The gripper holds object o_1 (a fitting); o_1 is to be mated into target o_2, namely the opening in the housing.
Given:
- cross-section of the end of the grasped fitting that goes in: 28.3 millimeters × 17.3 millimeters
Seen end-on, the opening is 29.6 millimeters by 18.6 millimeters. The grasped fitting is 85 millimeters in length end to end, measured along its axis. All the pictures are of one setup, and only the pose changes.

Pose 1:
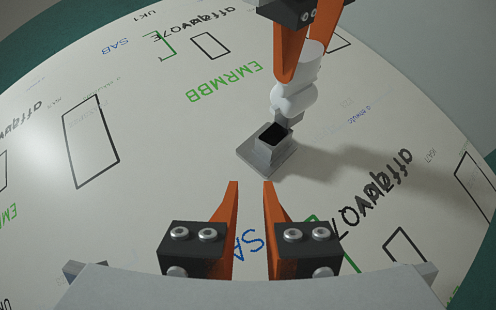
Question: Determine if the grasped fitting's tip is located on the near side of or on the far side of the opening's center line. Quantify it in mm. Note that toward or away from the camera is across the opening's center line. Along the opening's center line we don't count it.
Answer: Far side, 20.0 mm
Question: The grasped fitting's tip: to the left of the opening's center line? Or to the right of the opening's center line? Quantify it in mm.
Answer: Right, 11.1 mm
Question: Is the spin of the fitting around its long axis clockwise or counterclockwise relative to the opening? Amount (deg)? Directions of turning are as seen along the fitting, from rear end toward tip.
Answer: Clockwise, 10°
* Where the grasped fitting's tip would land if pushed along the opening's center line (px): (289, 120)

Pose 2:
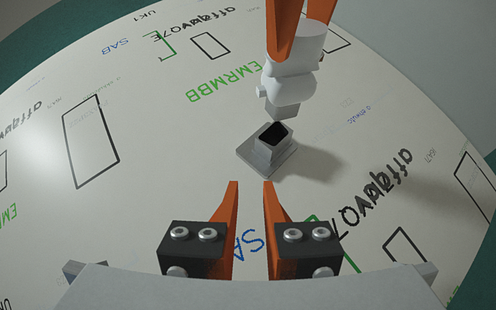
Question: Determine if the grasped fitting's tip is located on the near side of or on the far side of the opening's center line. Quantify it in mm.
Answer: Far side, 5.0 mm
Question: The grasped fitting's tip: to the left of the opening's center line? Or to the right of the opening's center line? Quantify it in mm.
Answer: Right, 3.2 mm
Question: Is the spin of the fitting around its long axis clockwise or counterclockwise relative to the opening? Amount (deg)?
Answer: Clockwise, 28°
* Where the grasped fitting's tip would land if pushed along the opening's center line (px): (278, 130)

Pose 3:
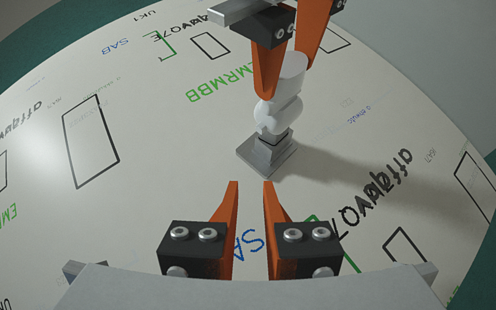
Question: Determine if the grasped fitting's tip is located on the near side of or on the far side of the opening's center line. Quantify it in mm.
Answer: 0.0 mm
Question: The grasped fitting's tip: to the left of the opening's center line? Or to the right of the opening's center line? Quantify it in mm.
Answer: 0.0 mm
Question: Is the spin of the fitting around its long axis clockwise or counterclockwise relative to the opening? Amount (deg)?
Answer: 0°
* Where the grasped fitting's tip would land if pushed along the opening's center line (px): (274, 134)

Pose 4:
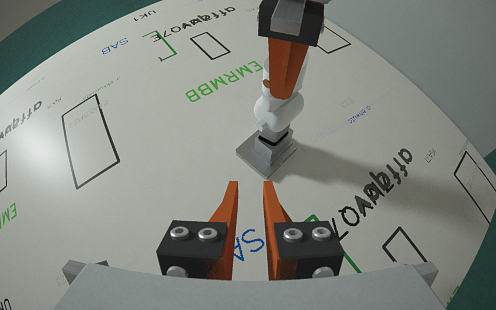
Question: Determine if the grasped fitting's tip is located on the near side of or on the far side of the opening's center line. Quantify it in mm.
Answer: Far side, 0.2 mm
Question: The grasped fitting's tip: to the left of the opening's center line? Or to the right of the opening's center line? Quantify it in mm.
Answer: Right, 0.1 mm
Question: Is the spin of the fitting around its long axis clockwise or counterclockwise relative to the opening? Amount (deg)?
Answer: 0°
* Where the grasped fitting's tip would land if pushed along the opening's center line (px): (274, 133)

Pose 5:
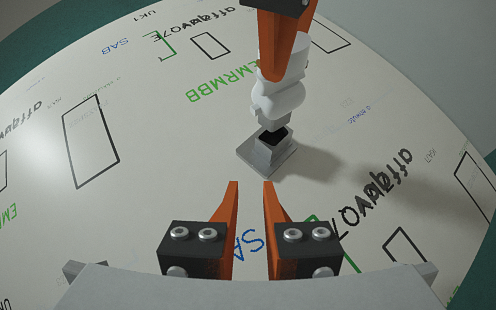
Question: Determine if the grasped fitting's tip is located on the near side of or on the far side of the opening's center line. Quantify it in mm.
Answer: Far side, 1.1 mm
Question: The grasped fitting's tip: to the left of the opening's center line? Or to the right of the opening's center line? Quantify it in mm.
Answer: Left, 1.7 mm
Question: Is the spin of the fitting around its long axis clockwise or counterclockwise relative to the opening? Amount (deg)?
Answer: Clockwise, 12°
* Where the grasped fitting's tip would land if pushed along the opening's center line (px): (273, 132)
